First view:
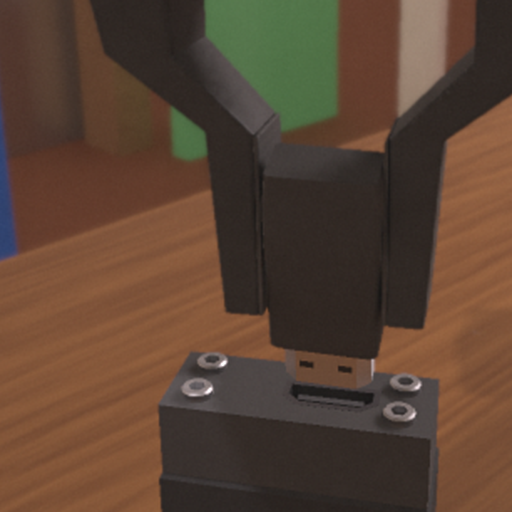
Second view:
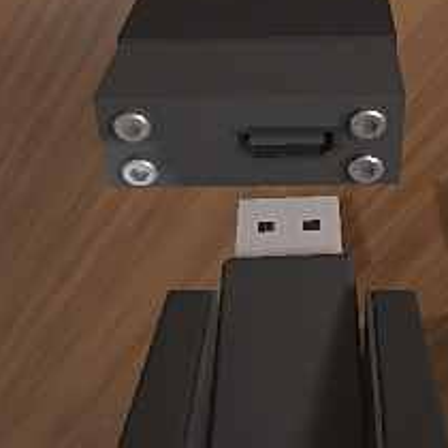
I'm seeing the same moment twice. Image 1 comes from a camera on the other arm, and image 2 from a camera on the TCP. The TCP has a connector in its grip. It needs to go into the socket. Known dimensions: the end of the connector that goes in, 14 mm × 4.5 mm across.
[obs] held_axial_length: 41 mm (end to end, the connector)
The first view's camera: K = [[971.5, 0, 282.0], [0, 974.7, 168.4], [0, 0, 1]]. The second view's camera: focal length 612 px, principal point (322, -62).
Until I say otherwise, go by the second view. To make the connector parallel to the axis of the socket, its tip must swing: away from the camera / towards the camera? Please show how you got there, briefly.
If it were straight, the connector would be seen about 48° from end-on
It's seen about 62° from end-on
Its rear end leans 62 - 48 = 14° away from the camera, so its tip points towards the camera
Answer: Away
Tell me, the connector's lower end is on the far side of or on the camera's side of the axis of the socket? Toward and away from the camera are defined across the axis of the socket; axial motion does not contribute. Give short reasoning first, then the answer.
The second view: tip at (289, 204), socket at (286, 144)
The first view: tip at (328, 375), socket at (330, 396)
Let g be the gap along the axis, d the offset away from the second view's camera, and s the offset to the right in the second view
s ≈ 0.7 mm
In the second view it looks 8.0 mm out along the axis: 0.69 g + 0.72 d = 8.0
In the first view it looks 3.3 mm out along the axis: 0.84 g - 0.53 d - 0.13 s = 3.3
Solving: g = 6.9 mm, d = 4.5 mm
Answer: Far side
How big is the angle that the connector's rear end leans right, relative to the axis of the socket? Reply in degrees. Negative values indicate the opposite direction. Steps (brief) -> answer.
Tip at (289, 204)
20 mm back along its center line: (289, 367)
If it were straight, that would be at (283, 347)
The difference has a component of 7.0 px right
At about 8.61 px/mm, that's 7.0 / 8.61 = 0.8 mm
Its rear end leans asin(0.8 / 20) = 2° that way, so its tip points left
Answer: 2
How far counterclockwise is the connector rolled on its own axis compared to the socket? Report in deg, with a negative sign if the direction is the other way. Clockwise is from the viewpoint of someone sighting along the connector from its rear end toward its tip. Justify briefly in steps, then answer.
Across its tip, its midline runs from (240, 205) to (337, 202)
Matched to the socket, that would run from (240, 205) to (337, 202)
So it's rolled about 0°
Answer: 0
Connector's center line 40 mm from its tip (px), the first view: (324, 170)
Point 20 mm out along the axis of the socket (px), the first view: (331, 289)
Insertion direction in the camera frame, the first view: [0.01, 0.94, 0.34]
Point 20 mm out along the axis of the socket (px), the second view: (280, 265)
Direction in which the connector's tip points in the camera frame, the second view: [-0.04, -0.63, 0.78]
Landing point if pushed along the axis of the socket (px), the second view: (290, 167)
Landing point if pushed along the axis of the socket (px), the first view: (328, 412)
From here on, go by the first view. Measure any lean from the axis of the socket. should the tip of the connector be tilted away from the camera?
no
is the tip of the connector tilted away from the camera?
yes
